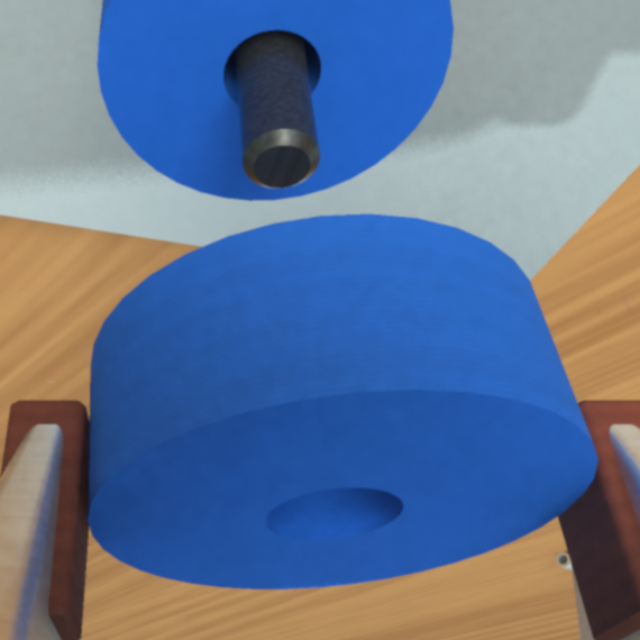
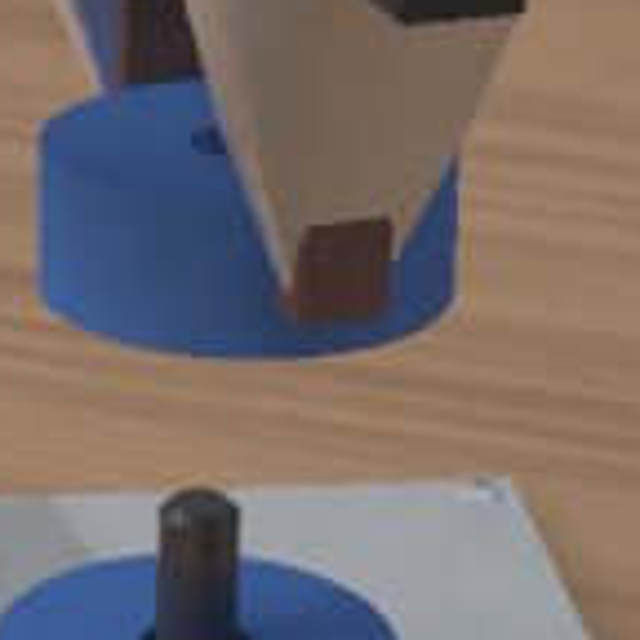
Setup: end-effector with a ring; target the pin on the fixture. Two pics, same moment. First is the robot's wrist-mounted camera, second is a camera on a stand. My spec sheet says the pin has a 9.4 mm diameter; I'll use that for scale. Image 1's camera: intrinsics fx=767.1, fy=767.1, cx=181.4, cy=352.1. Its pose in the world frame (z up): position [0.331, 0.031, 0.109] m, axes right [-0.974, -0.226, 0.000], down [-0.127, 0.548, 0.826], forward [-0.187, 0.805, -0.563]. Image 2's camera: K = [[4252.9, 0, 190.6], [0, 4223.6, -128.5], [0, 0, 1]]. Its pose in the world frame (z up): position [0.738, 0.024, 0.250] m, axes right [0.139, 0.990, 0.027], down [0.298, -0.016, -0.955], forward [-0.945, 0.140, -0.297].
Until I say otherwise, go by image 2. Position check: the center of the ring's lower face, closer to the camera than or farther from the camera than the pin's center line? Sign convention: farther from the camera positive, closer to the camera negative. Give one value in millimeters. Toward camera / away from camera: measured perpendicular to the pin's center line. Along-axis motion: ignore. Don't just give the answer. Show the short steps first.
Image 2: leading end at (245, 286), pin at (200, 501)
Image 1: leading end at (308, 364), pin at (281, 167)
Let g be the gap along the axis, d the offset away from image 2's camera, and s the offset to the right in image 2
s ≈ 4.3 mm
In image 2 it looks 24.1 mm out along the axis: 0.9 g + 0.43 d = 24.1
In image 1 it looks 0.6 mm across the axis (right is positive): 0.84 d - 0.54 s = 0.6
Solving: g = 25.1 mm, d = 3.5 mm
=> 3.5

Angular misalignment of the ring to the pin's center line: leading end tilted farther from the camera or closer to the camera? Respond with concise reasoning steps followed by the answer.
If it were straight, the ring would be seen about 67° from end-on
It's seen about 70° from end-on
Its tail end leans 70 - 67 = 3° farther from the camera, so its leading end points closer to the camera
=> closer
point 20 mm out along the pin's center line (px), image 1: (295, 297)
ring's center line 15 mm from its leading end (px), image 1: (330, 493)
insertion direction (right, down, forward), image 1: [0.00, -0.83, 0.56]
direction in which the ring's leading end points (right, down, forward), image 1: [-0.05, -0.83, 0.55]
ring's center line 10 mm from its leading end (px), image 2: (247, 202)
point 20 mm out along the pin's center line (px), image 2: (205, 339)
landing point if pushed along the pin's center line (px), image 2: (238, 489)
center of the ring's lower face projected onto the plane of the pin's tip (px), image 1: (289, 199)
